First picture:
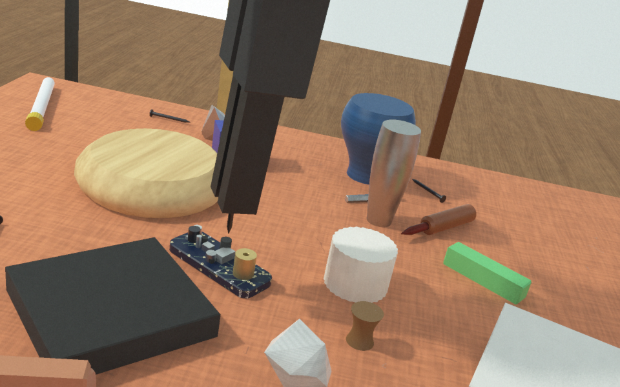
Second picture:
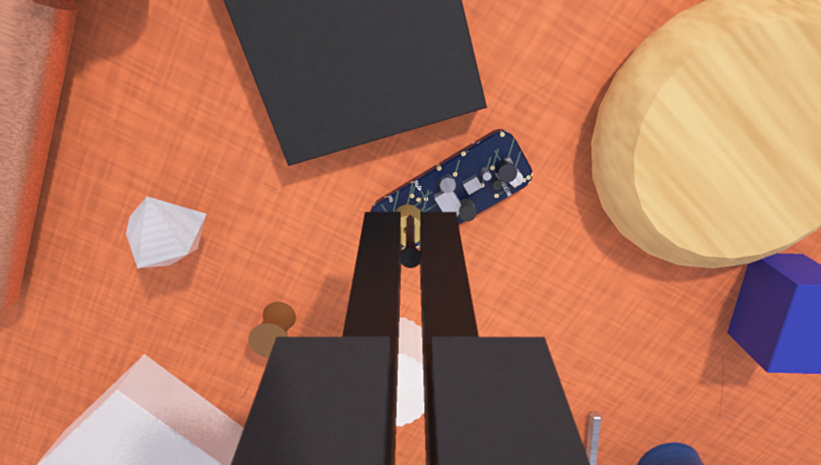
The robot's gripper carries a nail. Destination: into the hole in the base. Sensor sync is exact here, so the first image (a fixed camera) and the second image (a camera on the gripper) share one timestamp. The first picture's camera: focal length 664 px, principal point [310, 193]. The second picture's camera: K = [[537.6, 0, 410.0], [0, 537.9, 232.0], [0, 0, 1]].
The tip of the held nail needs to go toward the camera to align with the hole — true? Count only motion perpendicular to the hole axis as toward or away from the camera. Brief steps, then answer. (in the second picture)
The second picture: tip at [410, 215], hole at [407, 230]
The first picture: tip at [228, 233], hole at [246, 254]
Let g be the gap along the axis, d the offset away from the second picture's camera, and s the offset to the right in the second picture
s ≈ 0.9 mm
In the second picture it looks -5.4 mm out along the axis: 0.37 g + 0.93 d - 0.01 s = -5.4
In the first picture it looks 9.6 mm out along the axis: 0.84 g + 0.18 d + 0.51 s = 9.6
Solving: g = 13.3 mm, d = -11.1 mm
Answer: no

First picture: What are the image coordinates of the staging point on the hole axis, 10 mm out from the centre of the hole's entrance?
[248, 238]

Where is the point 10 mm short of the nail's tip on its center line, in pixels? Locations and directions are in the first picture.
[230, 217]

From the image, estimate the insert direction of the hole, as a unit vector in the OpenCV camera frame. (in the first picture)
[-0.17, 0.88, 0.45]

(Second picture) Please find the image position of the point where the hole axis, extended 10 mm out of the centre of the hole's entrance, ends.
[407, 241]

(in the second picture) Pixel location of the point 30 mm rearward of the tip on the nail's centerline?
[410, 250]

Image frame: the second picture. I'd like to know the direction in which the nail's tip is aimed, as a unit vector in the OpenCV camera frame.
[0.00, -0.38, 0.93]

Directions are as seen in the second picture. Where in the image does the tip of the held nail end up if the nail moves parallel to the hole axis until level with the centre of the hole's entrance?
[410, 202]

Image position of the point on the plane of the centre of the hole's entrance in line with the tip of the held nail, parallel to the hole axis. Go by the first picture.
[225, 254]
